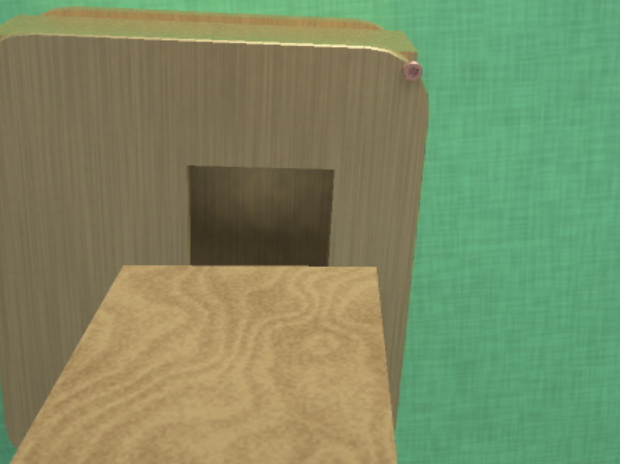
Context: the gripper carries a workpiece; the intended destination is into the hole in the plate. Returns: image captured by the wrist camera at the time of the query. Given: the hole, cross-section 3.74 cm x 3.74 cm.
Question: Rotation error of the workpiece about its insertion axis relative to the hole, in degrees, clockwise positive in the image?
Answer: -3

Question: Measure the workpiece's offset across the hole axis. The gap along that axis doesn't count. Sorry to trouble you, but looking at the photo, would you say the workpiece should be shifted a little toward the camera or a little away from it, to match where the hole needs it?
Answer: away

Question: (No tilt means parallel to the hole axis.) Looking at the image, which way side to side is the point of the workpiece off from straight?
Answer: Right
